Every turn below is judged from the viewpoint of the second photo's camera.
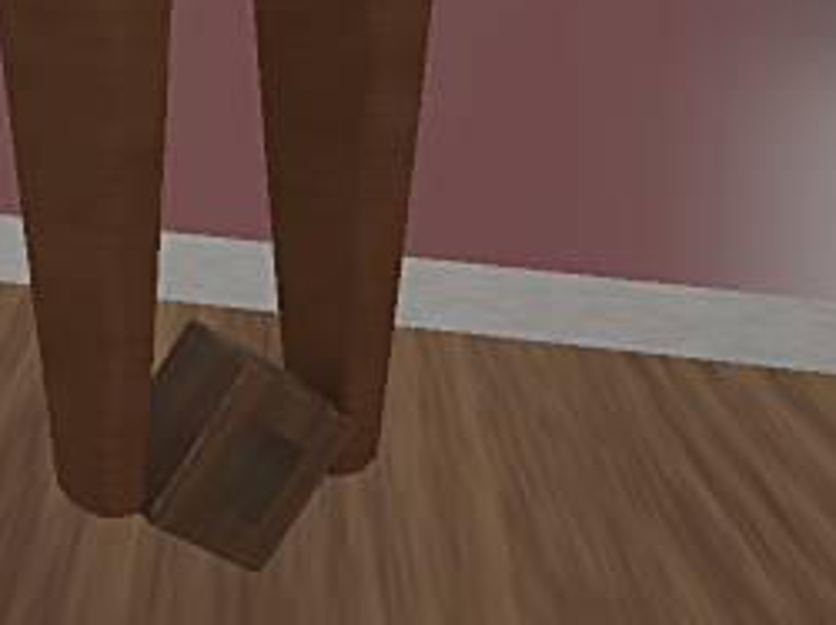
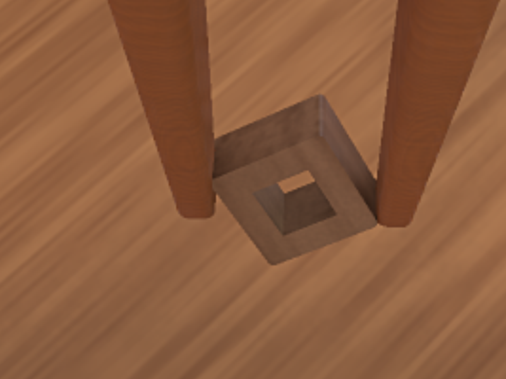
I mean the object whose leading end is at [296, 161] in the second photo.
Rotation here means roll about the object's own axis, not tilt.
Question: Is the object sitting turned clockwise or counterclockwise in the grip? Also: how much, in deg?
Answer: 30° counterclockwise
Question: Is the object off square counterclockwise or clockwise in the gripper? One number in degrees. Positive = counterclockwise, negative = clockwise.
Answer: 30
